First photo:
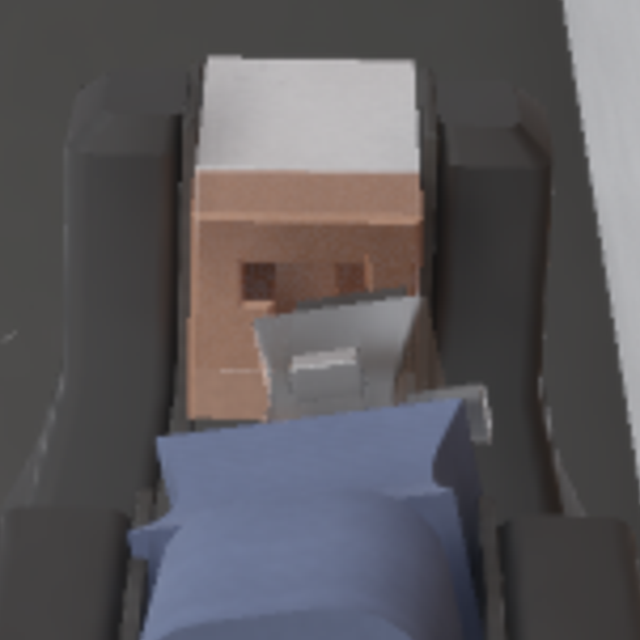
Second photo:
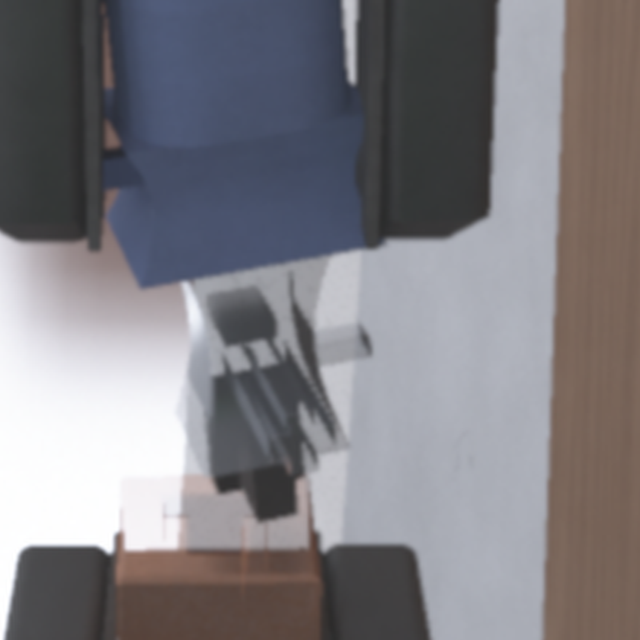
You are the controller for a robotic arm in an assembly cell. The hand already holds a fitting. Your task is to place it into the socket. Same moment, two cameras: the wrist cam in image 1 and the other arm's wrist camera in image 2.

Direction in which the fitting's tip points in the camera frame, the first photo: [0.09, -0.28, 0.96]
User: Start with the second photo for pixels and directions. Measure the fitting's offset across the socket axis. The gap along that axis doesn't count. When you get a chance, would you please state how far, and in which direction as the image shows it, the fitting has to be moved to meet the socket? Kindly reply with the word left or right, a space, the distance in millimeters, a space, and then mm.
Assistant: left 4 mm
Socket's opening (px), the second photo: [216, 522]
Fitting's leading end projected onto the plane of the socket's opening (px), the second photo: [266, 522]
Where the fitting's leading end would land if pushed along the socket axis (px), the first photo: [362, 323]
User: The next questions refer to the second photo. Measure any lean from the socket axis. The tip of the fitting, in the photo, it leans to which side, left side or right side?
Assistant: right
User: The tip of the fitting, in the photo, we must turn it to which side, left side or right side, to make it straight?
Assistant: left
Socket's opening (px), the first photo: [304, 321]
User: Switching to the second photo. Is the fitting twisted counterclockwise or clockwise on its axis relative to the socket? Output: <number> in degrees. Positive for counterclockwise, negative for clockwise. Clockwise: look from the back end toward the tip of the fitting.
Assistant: +12
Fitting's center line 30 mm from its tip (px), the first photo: [313, 624]
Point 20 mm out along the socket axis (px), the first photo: [299, 497]
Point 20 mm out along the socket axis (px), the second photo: [216, 263]
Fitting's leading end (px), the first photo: [362, 340]
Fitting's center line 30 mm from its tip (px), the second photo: [230, 98]
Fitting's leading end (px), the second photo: [266, 496]
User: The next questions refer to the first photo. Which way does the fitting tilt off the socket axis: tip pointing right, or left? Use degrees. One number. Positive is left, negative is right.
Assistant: -5
